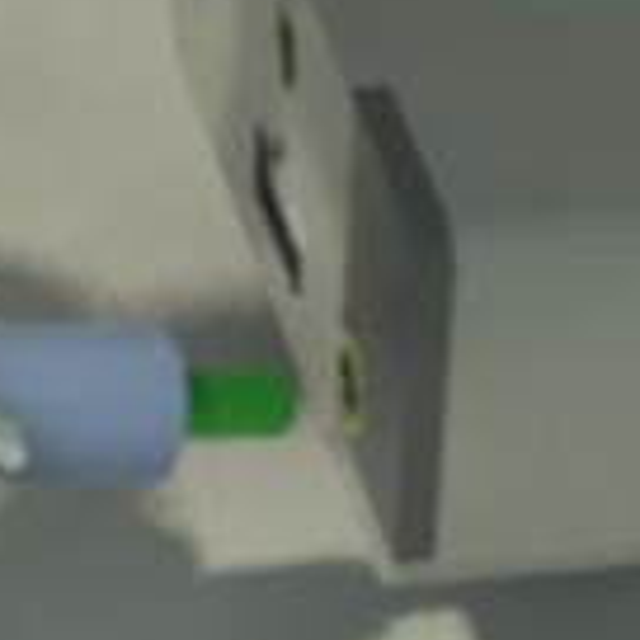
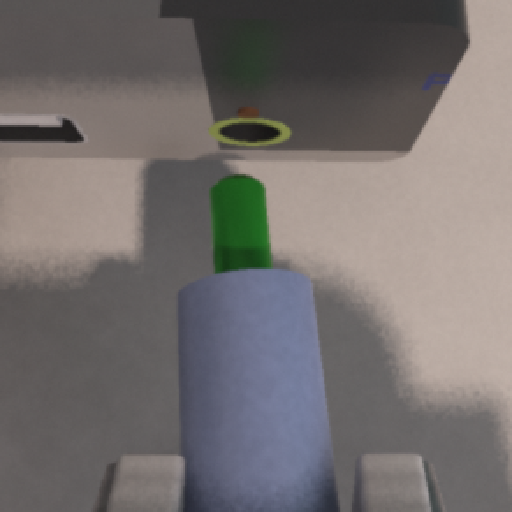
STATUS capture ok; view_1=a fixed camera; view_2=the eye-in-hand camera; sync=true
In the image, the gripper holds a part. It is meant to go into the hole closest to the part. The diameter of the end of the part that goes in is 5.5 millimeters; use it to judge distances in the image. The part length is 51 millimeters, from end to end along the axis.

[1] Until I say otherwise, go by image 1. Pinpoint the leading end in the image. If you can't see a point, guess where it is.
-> (287,403)
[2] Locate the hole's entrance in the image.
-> (348,383)
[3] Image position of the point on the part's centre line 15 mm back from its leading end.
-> (109,405)
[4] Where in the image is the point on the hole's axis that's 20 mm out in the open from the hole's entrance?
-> (98,404)
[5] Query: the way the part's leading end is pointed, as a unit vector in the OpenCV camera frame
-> [0.91, -0.03, 0.42]
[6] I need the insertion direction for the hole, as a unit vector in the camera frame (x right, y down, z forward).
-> [0.96, -0.09, 0.25]
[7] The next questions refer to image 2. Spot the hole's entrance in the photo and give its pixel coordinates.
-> (249,132)
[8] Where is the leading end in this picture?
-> (236,182)
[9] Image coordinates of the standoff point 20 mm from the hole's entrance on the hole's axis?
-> (243,345)
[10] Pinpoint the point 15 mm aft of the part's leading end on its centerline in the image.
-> (248,336)
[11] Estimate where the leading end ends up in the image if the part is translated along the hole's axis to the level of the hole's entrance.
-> (238,139)
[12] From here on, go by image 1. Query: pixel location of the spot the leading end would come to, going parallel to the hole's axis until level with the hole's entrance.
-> (343,398)
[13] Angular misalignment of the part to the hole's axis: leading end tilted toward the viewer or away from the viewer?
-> away
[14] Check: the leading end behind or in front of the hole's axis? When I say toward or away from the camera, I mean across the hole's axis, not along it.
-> behind
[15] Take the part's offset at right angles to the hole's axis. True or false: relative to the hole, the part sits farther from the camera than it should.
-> True
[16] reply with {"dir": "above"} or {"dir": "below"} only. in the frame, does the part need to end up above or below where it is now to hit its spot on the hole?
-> {"dir": "above"}
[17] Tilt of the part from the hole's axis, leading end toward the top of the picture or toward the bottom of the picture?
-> down
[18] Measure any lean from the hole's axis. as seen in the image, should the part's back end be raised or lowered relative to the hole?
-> it should be lowered.
